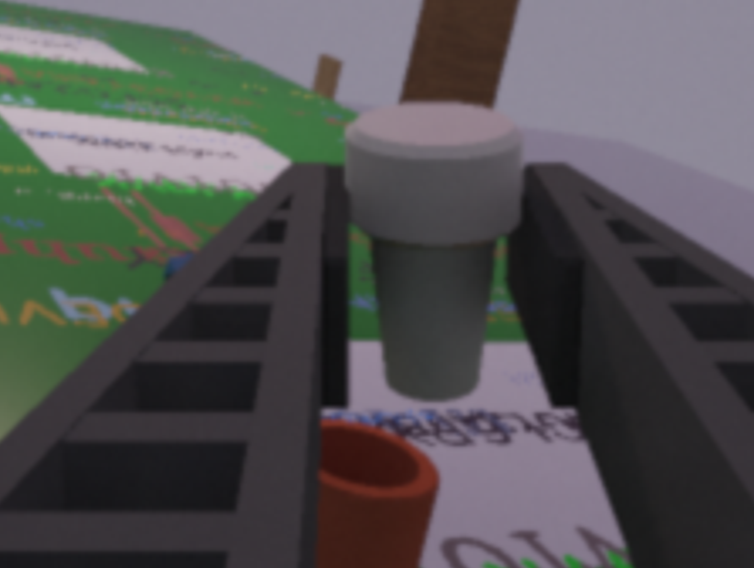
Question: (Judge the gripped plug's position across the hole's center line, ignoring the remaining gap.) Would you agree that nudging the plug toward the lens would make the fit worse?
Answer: No
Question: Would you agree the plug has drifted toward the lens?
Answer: No
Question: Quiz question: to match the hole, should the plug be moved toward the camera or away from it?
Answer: Toward it
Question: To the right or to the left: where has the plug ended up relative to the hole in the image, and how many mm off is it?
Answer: To the right, 5.2 mm
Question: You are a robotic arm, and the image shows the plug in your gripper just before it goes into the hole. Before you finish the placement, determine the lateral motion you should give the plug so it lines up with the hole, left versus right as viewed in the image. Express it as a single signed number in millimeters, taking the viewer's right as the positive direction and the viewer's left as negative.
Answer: -5.2 mm
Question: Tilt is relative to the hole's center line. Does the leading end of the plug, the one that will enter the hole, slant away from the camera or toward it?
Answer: away
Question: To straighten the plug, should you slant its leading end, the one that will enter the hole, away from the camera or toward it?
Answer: toward
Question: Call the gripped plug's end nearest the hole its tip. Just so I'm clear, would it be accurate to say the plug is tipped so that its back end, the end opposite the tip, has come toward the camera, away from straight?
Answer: Yes
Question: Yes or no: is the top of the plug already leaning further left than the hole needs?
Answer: yes
